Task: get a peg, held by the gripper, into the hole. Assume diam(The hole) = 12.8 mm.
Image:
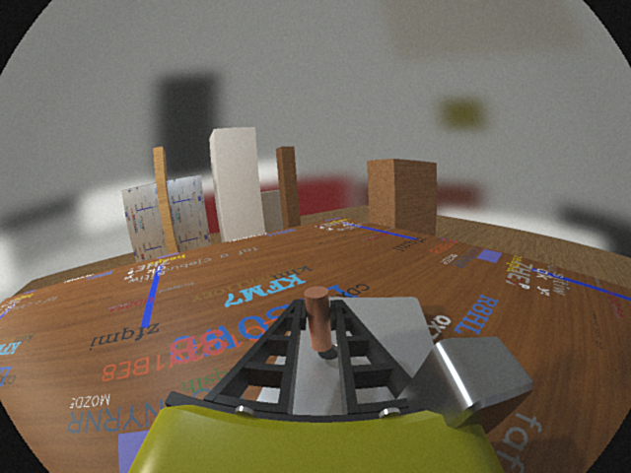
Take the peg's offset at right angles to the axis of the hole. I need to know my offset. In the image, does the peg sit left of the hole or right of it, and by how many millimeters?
Left of it, 4.1 mm

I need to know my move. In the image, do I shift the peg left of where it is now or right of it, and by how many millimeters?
Right of it, 4.1 mm

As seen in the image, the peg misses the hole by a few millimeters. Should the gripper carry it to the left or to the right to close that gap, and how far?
To the right, 4.1 mm

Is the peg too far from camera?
No

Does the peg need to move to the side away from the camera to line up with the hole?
Yes
